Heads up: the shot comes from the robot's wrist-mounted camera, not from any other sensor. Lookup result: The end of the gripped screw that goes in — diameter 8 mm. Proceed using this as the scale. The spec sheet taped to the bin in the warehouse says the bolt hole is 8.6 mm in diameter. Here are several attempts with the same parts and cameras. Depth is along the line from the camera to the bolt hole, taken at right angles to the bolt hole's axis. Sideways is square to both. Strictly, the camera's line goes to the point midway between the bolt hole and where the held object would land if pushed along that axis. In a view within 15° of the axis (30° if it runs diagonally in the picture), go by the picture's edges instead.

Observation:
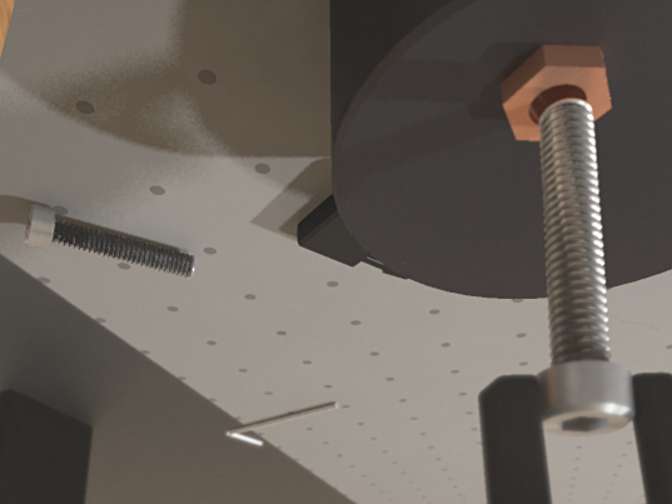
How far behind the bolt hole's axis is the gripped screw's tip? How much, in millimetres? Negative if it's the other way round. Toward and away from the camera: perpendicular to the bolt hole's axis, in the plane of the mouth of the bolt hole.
1.0
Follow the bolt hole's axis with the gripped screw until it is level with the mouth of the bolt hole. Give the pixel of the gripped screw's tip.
x=564, y=109

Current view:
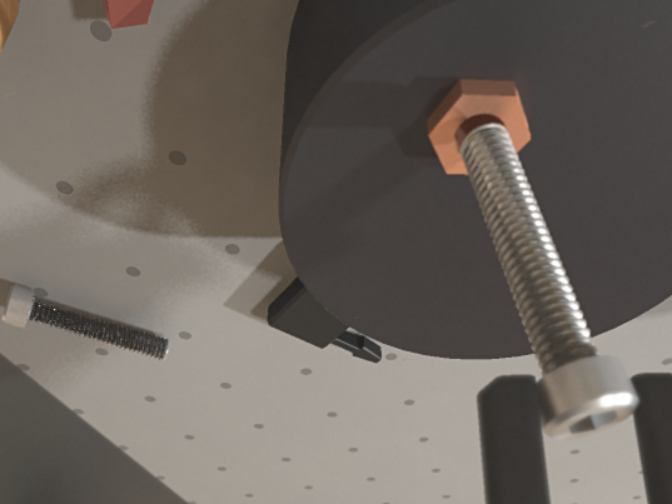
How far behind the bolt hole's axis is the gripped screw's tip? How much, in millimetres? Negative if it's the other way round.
-1.9
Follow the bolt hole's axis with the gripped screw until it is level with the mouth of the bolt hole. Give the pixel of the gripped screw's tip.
x=480, y=126

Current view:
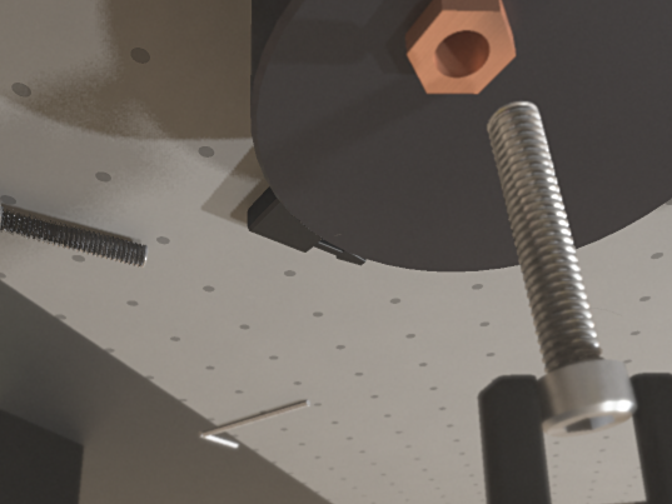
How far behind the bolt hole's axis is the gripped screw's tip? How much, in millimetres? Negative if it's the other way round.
4.9
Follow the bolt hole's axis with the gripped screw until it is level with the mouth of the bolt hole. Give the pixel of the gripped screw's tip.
x=505, y=69

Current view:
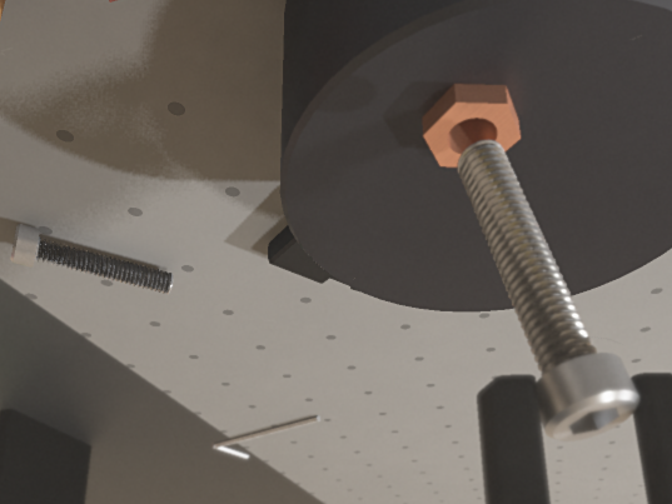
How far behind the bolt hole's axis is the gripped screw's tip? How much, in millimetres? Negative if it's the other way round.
-3.5
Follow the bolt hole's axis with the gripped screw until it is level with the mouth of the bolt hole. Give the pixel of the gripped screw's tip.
x=476, y=120

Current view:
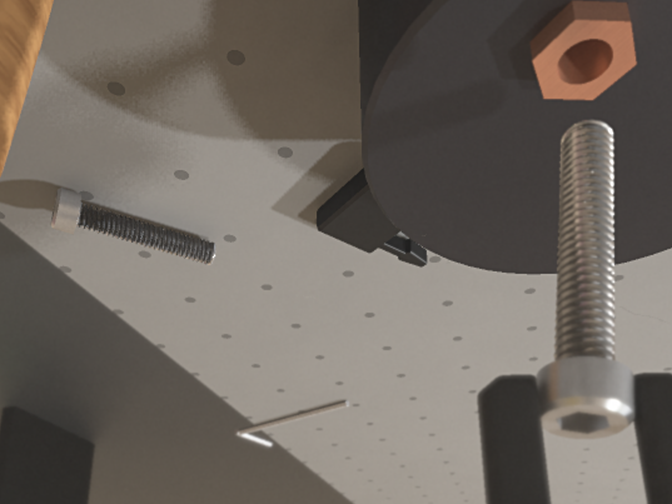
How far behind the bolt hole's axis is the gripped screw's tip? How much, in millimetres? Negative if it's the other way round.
3.1
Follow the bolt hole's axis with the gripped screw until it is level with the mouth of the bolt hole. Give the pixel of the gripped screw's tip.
x=577, y=80

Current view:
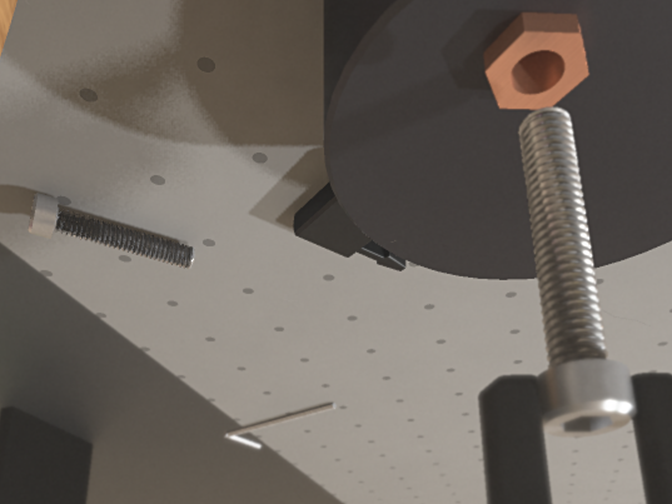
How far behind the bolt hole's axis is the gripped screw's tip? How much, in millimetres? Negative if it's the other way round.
0.0
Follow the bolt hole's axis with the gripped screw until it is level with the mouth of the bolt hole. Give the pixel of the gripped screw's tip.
x=537, y=73

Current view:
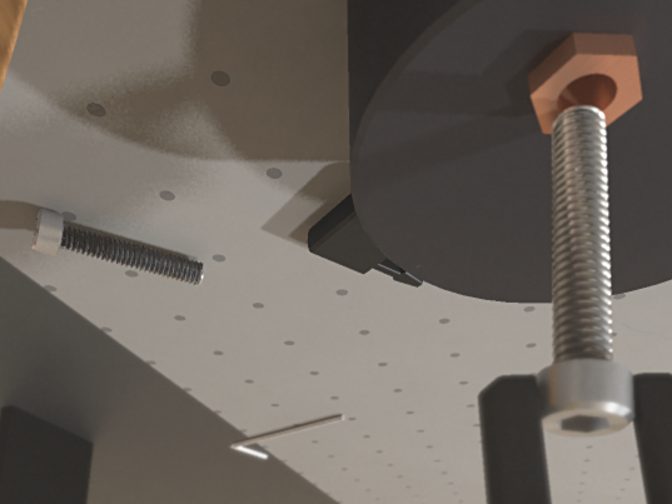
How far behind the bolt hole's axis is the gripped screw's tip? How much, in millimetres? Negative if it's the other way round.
4.1
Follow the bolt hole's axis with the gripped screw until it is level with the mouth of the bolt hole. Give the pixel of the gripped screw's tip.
x=577, y=120

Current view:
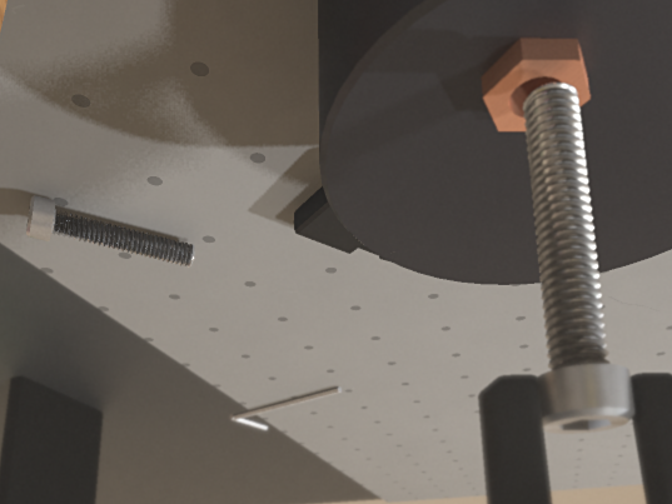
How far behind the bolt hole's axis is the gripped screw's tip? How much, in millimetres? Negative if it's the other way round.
-3.6
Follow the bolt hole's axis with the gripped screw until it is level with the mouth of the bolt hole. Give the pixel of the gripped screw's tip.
x=547, y=77
